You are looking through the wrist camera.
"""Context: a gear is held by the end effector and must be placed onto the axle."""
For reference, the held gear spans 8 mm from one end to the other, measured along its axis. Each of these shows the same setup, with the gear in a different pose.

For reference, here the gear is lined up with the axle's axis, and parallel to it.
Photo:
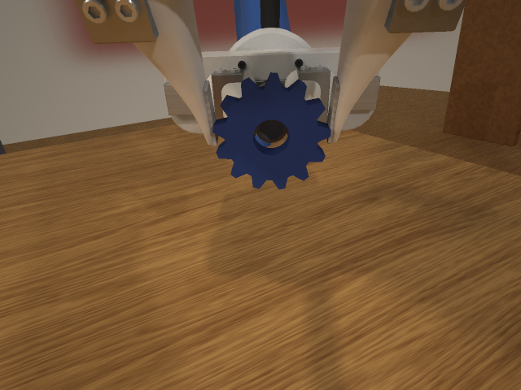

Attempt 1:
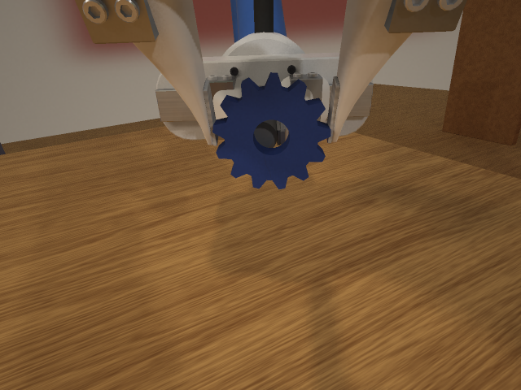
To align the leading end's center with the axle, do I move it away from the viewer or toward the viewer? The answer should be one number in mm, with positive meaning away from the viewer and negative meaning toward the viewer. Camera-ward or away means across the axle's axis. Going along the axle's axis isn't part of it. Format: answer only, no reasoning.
4
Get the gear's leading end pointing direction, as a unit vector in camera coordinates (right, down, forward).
[0.03, -0.48, 0.88]

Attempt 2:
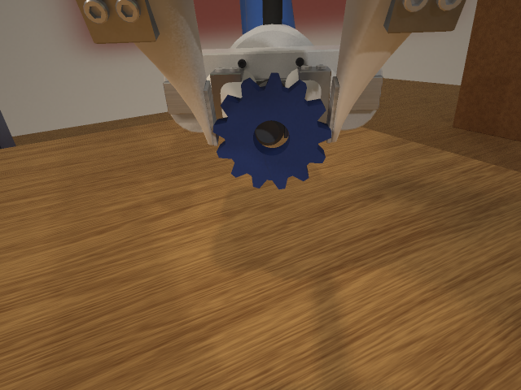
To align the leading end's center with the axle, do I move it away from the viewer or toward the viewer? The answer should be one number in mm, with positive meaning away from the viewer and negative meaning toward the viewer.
1
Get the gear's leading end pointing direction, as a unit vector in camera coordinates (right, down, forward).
[0.07, -0.50, 0.86]

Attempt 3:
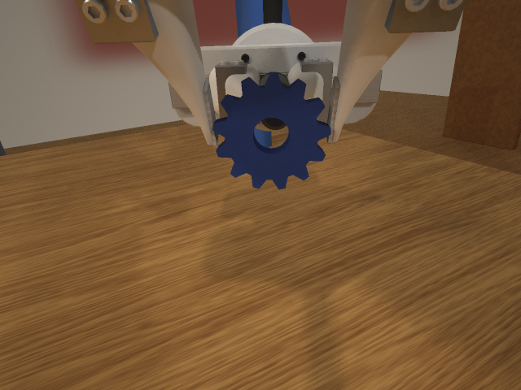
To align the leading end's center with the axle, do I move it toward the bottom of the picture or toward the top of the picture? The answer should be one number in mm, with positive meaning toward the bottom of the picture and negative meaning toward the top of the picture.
-5
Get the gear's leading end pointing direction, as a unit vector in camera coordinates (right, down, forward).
[0.03, -0.41, 0.91]

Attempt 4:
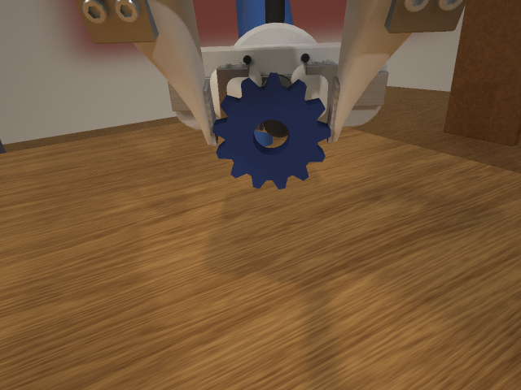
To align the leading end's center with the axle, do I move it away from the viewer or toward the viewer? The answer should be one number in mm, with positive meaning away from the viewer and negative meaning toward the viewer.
-3
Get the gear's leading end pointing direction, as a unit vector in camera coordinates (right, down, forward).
[0.03, -0.48, 0.88]

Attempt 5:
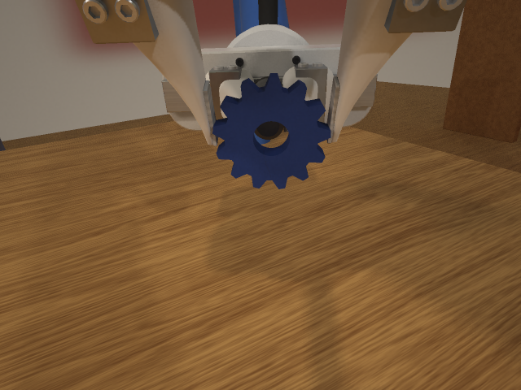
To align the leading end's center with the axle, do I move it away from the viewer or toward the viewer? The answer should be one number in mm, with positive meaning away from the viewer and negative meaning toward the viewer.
-1
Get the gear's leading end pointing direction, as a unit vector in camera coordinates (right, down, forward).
[0.02, -0.52, 0.85]

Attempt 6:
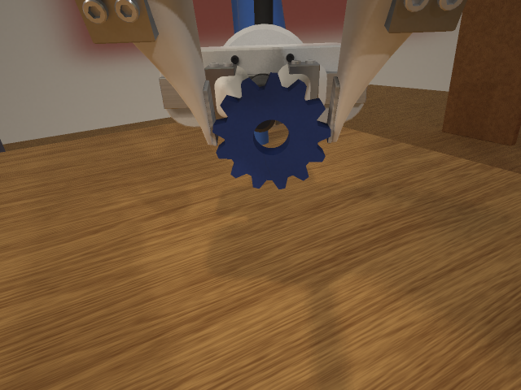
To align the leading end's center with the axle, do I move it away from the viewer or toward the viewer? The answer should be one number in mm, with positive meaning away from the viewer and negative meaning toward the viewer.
-2
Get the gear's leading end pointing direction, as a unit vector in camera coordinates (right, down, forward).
[0.03, -0.48, 0.88]

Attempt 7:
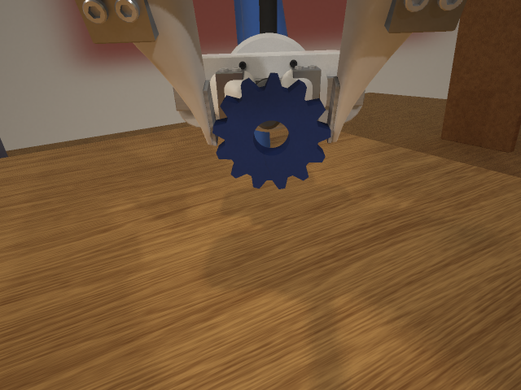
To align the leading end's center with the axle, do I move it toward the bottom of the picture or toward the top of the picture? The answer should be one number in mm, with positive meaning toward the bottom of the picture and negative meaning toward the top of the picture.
0
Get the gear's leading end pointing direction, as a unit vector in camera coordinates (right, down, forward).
[0.02, -0.50, 0.86]
